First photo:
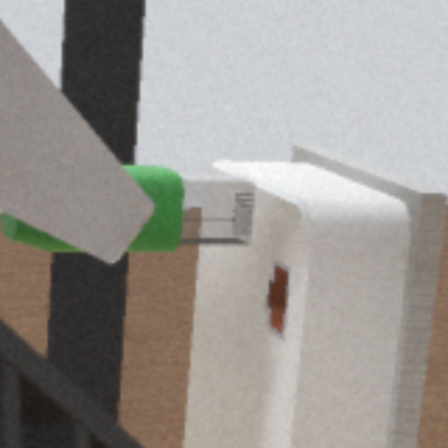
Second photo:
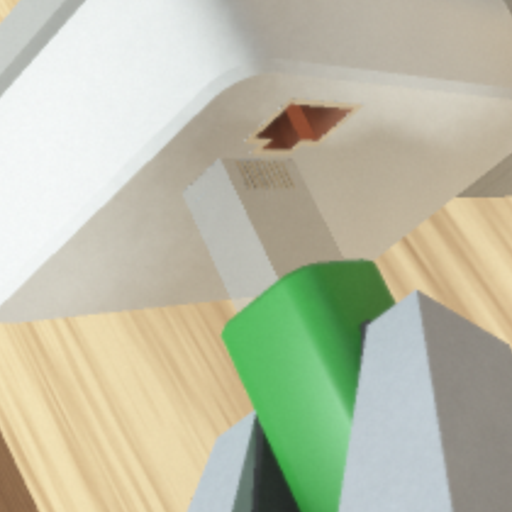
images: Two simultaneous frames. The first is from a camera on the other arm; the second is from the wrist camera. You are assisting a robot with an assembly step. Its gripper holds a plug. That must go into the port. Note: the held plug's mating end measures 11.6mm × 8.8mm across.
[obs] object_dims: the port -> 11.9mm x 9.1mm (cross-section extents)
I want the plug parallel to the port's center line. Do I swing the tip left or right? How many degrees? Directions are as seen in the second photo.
0 deg

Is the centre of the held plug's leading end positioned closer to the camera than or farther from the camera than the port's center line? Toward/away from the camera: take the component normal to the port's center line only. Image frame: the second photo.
closer

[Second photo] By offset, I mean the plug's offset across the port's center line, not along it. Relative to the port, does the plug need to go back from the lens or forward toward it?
Back from the lens, 14 mm.
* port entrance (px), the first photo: (279, 299)
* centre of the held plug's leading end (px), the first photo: (248, 210)
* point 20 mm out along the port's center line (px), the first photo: (178, 299)
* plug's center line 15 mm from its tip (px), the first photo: (170, 209)
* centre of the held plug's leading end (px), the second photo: (238, 174)
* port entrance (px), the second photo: (304, 122)
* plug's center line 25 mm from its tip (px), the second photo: (338, 380)
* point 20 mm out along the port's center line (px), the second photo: (377, 263)
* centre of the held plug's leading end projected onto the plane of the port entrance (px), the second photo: (208, 114)
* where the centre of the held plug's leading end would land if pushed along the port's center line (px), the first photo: (288, 211)
